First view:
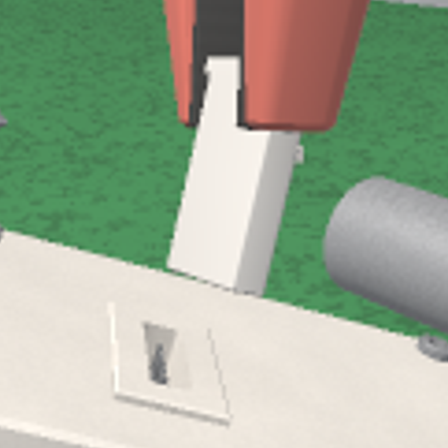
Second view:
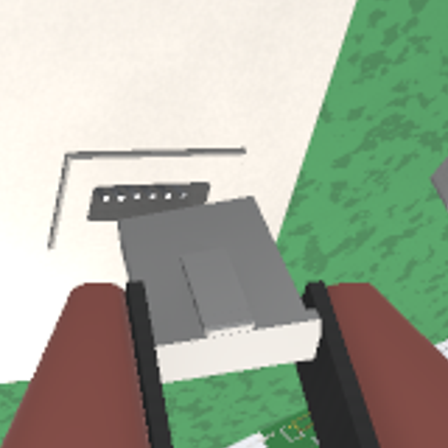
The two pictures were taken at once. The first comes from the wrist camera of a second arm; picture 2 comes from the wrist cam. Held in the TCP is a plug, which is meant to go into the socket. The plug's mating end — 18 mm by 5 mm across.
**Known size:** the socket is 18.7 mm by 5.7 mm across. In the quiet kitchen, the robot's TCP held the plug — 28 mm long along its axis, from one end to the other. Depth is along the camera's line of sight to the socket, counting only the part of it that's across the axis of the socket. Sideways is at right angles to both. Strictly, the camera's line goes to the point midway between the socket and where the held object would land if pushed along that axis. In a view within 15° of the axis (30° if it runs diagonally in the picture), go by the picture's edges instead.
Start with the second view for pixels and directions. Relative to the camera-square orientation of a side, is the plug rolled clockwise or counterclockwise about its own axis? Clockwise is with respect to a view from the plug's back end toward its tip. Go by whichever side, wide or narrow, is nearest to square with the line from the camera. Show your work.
Across its tip, its midline runs from (118,234) to (254,210)
Square to the camera, that would run from (121,245) to (252,198)
So it's rolled about 12° clockwise
Answer: clockwise
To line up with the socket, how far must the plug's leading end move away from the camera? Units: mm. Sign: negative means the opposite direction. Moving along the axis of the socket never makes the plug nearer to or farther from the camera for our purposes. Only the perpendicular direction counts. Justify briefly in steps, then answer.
The second view: tip at (186,222), socket at (149,201)
The first view: tip at (212,282), socket at (167,355)
Let g be the gap along the axis, d the offset away from the second view's camera, and s the offset to the right in the second view
s ≈ 1.7 mm
In the second view it looks 5.3 mm out along the axis: 0.64 g + 0.77 d - 0.01 s = 5.3
In the first view it looks 10.7 mm out along the axis: 0.92 g - 0.34 d - 0.2 s = 10.7
Solving: g = 11.1 mm, d = -2.3 mm
Answer: 2.3
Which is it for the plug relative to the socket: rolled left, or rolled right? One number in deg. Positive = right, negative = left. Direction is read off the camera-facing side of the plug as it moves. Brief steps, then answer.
Across its tip, its midline runs from (118,234) to (254,210)
Matched to the socket, that would run from (119,215) to (251,229)
So it's rolled about 19° left
Answer: -19
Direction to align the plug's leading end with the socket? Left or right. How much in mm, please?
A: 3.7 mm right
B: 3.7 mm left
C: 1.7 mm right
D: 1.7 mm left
D
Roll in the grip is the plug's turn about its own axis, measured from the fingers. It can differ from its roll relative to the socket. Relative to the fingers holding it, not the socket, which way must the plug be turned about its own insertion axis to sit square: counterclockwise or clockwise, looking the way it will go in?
Clockwise
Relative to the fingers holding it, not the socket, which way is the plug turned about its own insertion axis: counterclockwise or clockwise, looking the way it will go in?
Counterclockwise
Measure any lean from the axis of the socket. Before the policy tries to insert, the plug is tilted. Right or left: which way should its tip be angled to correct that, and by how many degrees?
Left, 12 degrees
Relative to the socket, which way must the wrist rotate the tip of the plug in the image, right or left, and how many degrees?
Left, 12 degrees
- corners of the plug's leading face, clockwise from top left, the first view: (165,268), (196,274), (264,298), (230,291)
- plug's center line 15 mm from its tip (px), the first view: (239,167)
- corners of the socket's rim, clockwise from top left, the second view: (93,186), (212,181), (202,216), (86,222)
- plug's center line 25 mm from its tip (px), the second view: (225,335)
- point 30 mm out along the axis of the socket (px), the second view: (255,319)
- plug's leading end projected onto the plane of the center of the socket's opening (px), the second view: (150,184)
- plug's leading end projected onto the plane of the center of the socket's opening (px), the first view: (187,358)
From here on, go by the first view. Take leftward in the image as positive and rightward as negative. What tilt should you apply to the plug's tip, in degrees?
6°
